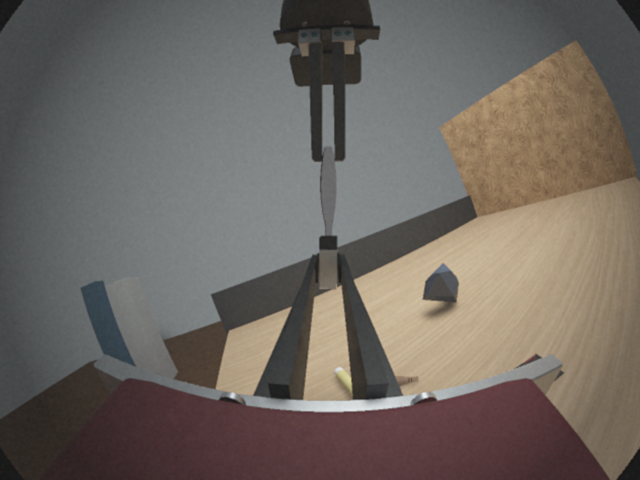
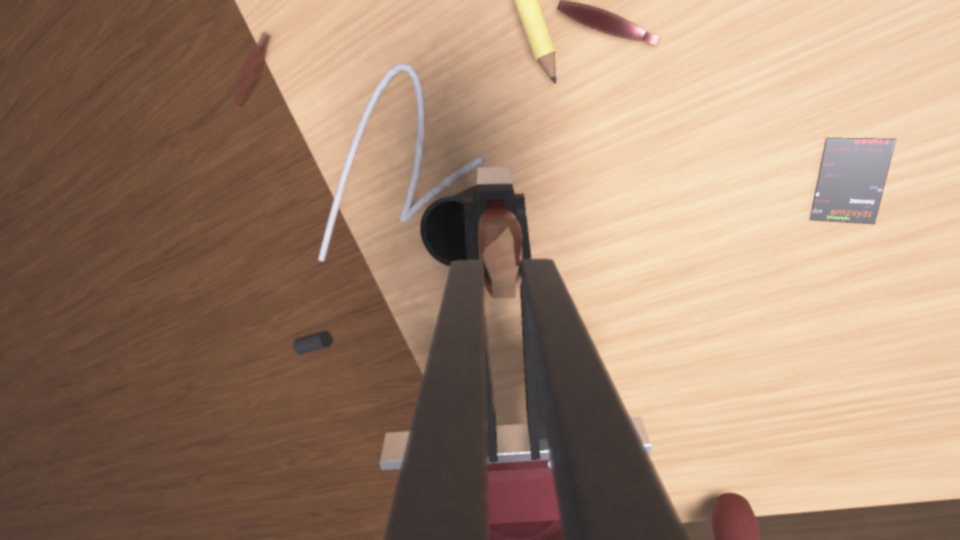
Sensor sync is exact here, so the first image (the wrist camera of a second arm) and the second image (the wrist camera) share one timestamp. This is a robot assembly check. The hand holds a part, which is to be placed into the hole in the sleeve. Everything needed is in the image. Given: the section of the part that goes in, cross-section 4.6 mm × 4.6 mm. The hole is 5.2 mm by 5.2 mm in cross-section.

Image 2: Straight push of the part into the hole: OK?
Yes. It's lined up and straight, so push it straight in.
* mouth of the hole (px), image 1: (328, 236)
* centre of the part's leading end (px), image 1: (328, 235)
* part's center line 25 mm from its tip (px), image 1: (328, 198)
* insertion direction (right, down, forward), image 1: [0.00, 1.00, 0.08]
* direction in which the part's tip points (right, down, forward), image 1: [0.00, 1.00, 0.08]
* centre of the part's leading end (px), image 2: (495, 208)
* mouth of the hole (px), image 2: (495, 208)
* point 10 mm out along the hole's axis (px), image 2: (496, 217)
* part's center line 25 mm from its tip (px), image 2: (498, 234)
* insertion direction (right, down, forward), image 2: [0.00, -0.39, 0.92]
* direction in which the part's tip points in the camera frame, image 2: [0.00, -0.39, 0.92]
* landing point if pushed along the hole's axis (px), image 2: (495, 208)
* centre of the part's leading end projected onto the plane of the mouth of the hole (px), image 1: (328, 236)
